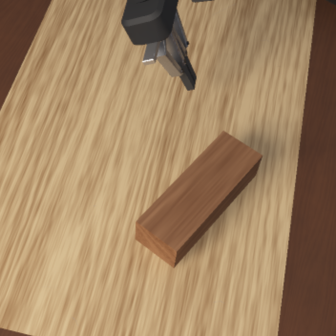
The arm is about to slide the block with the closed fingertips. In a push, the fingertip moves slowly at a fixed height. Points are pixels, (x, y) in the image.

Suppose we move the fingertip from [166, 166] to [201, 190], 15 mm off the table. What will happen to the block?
It slides, and turns clockwise by about 10° (seen from above).
